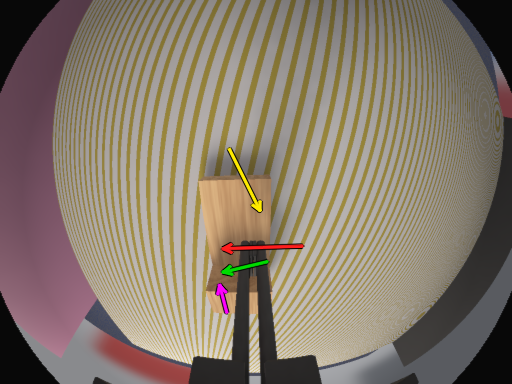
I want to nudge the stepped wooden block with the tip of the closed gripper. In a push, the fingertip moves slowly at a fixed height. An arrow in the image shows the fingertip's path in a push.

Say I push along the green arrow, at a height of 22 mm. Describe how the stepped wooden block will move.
It slides along with almost no turn.

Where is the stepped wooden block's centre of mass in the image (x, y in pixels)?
(239, 263)
